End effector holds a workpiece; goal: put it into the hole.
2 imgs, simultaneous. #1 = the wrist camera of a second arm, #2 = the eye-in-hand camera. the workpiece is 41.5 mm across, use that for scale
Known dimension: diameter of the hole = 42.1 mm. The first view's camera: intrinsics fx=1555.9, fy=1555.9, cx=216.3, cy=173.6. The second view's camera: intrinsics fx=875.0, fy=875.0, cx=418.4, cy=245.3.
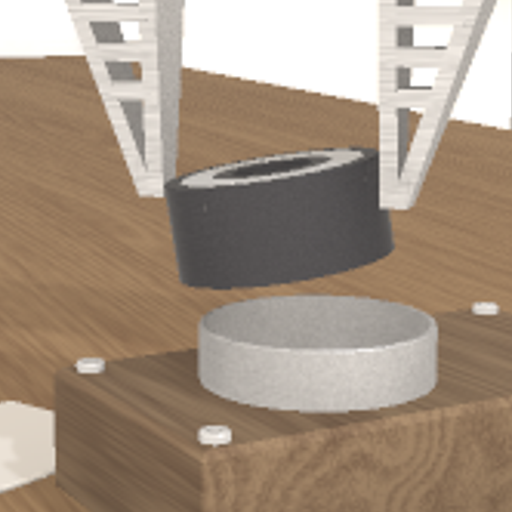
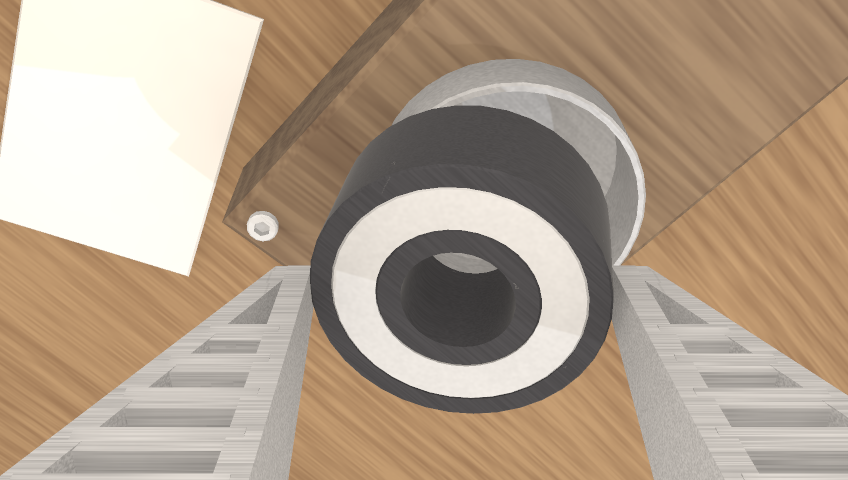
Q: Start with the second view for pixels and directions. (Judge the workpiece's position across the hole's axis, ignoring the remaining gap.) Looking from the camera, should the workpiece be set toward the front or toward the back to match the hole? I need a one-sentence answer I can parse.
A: It should be set toward the back.
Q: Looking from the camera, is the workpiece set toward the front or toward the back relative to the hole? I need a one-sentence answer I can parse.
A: It is set toward the front.
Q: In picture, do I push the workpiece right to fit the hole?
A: Yes
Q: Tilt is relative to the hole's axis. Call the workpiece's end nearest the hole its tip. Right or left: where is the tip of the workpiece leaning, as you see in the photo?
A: right
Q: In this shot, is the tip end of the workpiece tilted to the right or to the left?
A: It's tilted to the right.
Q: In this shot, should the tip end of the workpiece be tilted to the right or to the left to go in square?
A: It should be tilted to the left.
